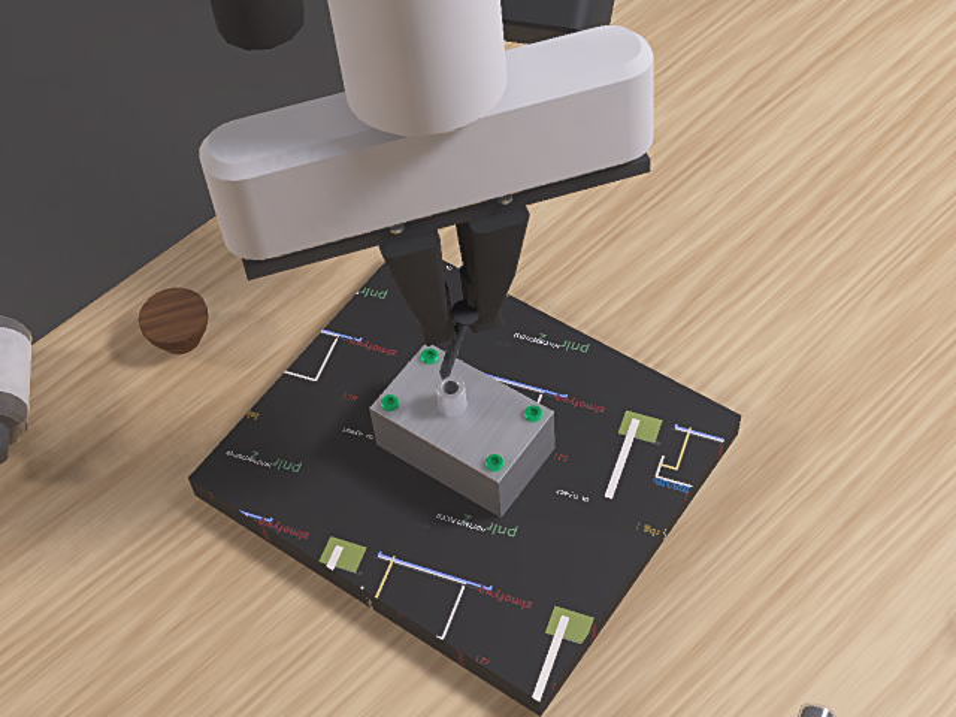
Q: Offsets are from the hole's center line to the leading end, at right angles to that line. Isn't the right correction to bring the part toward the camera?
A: Yes

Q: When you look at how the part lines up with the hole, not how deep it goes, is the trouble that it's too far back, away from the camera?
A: Yes

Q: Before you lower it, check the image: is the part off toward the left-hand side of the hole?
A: Yes

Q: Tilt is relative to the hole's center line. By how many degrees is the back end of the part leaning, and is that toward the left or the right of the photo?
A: 11°, toward the right.

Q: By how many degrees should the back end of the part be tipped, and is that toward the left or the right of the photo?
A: 11°, toward the left.

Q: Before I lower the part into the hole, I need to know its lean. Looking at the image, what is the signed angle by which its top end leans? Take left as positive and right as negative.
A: -11°

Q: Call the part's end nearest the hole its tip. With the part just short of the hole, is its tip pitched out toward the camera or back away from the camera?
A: Back away from the camera

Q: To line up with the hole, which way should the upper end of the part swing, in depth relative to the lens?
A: Away from the lens

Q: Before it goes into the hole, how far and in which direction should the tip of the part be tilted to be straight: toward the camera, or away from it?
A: 11° toward the camera
